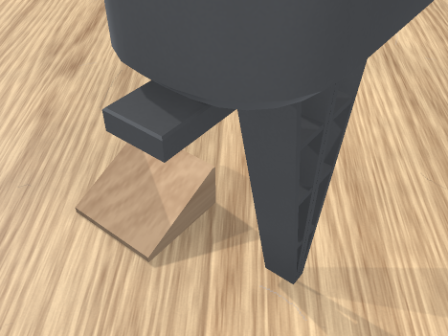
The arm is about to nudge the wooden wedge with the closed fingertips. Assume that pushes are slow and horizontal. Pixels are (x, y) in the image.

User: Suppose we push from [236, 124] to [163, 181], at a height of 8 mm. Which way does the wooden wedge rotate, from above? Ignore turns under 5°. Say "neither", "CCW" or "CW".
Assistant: neither
